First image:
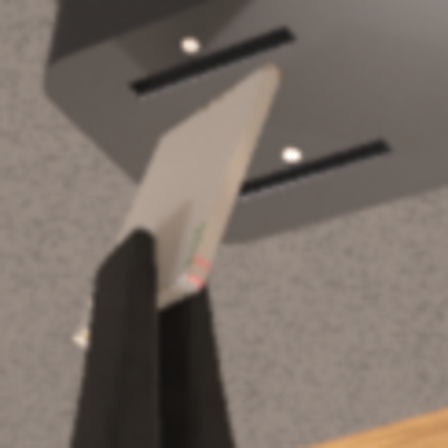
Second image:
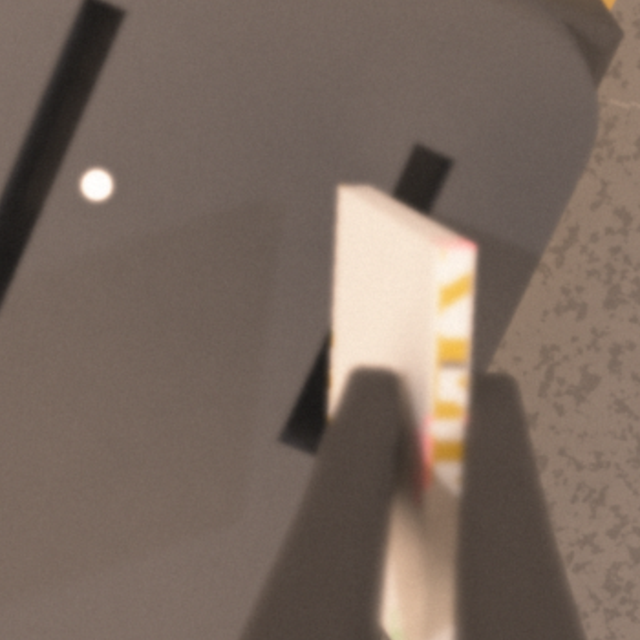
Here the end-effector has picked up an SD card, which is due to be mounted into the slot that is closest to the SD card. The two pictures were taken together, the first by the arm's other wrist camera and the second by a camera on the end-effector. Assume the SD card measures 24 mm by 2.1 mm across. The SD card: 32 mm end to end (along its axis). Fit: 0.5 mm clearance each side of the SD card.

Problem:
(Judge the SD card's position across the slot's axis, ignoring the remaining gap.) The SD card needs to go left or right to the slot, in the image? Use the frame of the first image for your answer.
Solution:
Left

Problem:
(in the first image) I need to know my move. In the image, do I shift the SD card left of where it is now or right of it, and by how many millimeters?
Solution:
Left of it, 1.7 mm

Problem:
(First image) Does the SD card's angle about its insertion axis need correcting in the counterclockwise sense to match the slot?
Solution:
No.

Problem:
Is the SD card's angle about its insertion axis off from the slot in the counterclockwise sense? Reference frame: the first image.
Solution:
Yes.

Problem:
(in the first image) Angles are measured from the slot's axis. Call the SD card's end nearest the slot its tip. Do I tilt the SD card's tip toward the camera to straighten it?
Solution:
Yes.

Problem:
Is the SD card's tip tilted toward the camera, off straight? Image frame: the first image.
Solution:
No.

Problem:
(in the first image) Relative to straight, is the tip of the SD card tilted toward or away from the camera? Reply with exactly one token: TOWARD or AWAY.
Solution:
AWAY

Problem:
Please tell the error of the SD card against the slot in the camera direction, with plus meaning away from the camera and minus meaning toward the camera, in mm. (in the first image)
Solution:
-1.0 mm

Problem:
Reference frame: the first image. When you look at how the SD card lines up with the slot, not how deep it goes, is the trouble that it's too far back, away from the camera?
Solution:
No

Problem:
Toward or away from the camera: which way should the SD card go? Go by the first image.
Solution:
Away from the camera

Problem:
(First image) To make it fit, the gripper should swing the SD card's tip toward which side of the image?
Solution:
Left

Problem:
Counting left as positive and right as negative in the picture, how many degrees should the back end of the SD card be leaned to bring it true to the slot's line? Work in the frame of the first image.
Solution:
-14°

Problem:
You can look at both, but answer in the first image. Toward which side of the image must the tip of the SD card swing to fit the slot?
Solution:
Left
